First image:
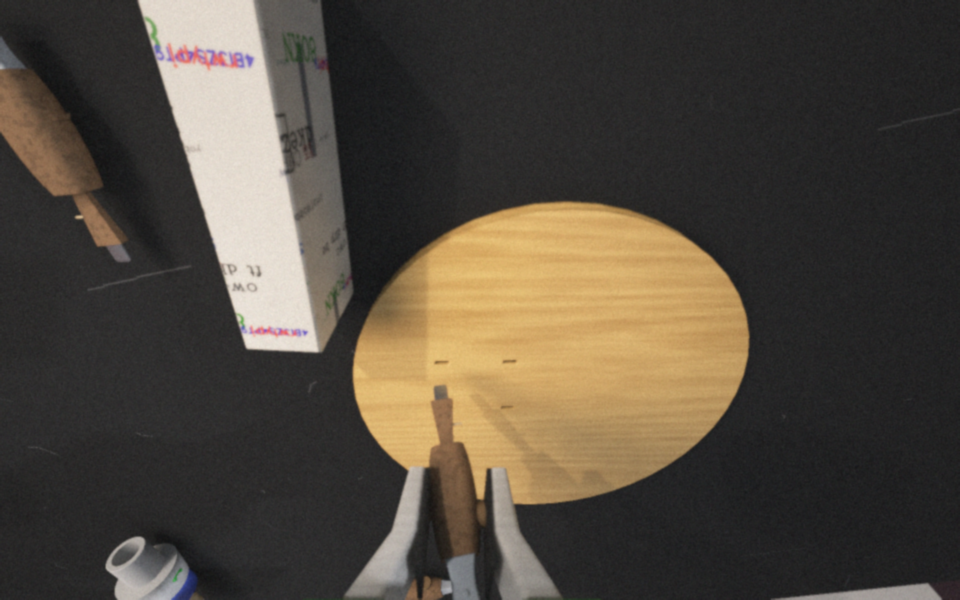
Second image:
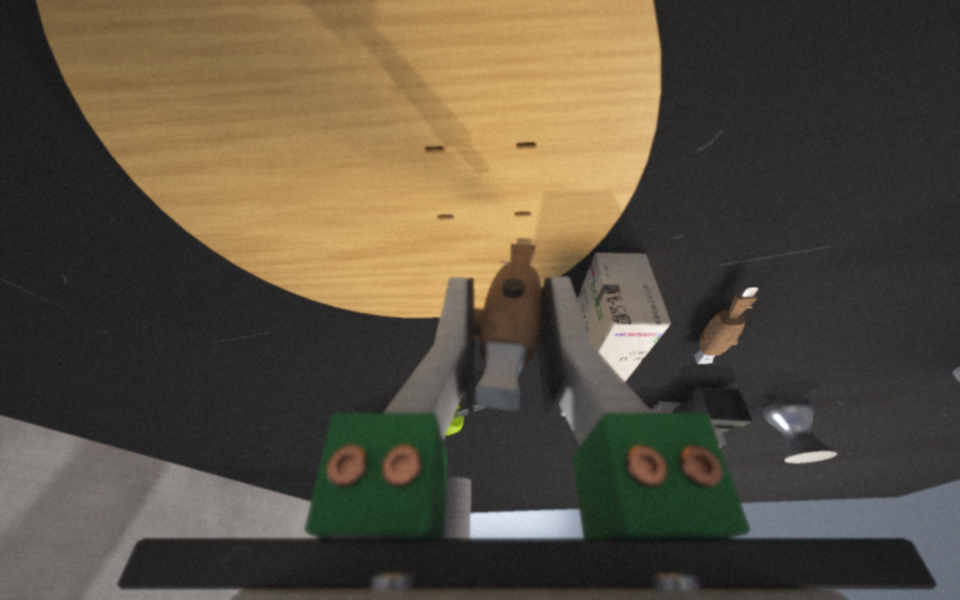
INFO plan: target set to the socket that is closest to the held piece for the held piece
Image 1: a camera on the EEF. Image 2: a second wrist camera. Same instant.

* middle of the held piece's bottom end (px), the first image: (439, 385)
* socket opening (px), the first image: (442, 363)
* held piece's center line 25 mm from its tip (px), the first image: (448, 458)
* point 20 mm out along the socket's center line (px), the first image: (437, 403)
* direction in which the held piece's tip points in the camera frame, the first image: [-0.18, -0.74, 0.65]
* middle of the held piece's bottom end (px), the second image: (524, 239)
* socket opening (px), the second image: (522, 214)
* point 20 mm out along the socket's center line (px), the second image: (526, 258)
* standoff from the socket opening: 12 mm
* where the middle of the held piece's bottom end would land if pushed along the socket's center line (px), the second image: (522, 214)
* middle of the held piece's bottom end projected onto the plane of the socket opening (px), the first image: (442, 363)
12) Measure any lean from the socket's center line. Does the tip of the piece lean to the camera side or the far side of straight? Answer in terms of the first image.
It leans to the camera side, by 16°.
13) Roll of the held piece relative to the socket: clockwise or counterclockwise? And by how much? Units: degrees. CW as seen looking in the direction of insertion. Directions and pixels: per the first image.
0 deg
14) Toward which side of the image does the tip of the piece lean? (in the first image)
Left
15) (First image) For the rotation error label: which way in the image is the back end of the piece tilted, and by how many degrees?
Right, 11°
